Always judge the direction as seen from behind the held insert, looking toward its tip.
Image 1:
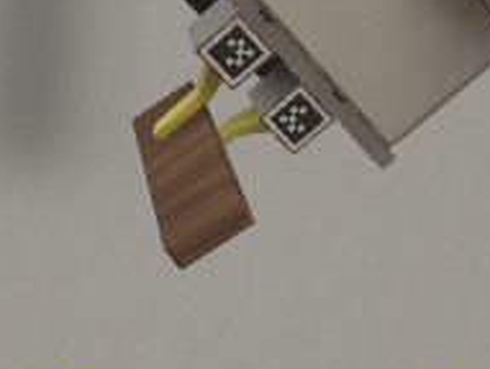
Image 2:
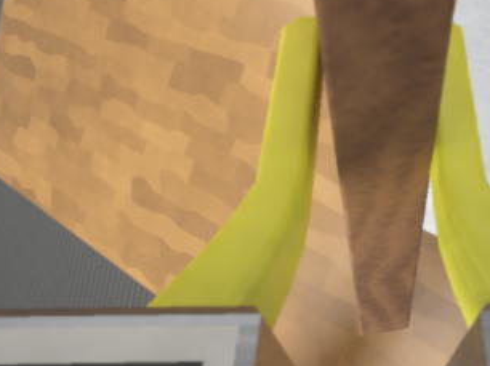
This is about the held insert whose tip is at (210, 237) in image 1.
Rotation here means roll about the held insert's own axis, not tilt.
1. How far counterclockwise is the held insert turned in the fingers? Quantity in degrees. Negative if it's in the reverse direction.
+8.3
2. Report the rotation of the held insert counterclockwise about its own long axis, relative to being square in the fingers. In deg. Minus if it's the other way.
+8.3
